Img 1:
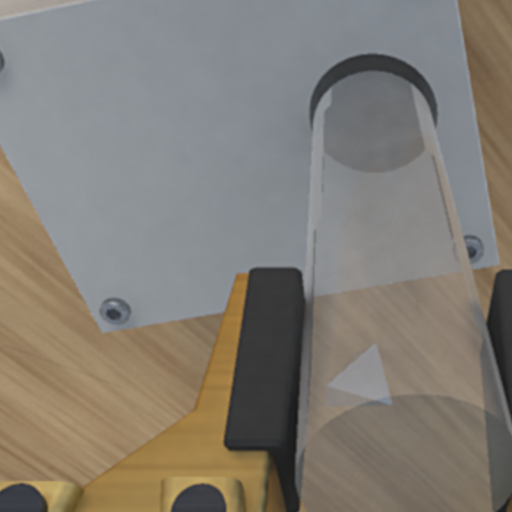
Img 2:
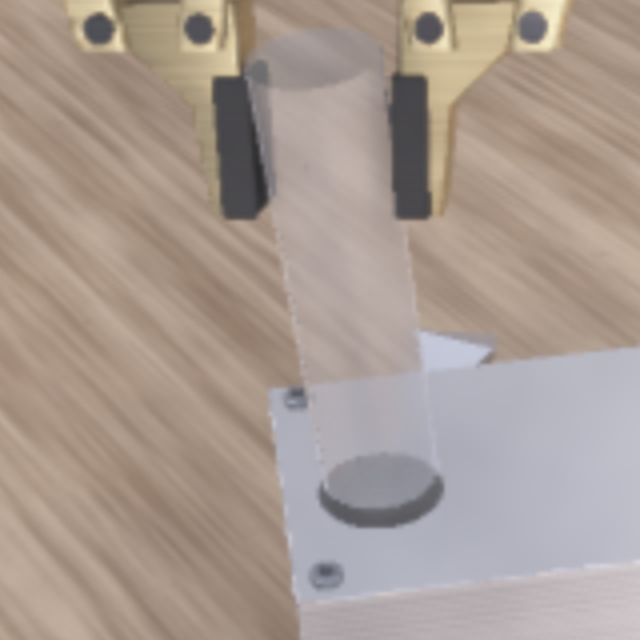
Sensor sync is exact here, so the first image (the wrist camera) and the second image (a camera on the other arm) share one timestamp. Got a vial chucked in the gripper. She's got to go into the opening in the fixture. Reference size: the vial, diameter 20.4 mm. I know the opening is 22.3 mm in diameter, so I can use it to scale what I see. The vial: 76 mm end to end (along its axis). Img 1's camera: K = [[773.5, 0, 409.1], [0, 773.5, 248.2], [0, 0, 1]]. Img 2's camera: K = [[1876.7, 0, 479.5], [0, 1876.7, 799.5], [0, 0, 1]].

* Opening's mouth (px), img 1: [373, 115]
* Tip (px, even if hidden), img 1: [372, 125]
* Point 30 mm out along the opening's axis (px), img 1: [369, 203]
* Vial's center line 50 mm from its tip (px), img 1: [391, 302]
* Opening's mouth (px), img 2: [380, 490]
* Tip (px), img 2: [381, 477]
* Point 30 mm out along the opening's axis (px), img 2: [368, 342]
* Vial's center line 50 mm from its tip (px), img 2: [339, 218]
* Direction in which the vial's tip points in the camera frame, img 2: [0.09, 0.69, 0.71]
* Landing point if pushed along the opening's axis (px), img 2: [381, 486]
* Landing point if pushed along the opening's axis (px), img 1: [373, 121]
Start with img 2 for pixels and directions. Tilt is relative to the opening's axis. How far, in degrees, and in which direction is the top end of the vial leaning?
4° to the left
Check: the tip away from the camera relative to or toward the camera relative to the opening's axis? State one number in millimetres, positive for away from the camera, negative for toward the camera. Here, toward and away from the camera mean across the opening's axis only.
+1.0
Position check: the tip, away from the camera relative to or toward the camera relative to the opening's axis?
Away
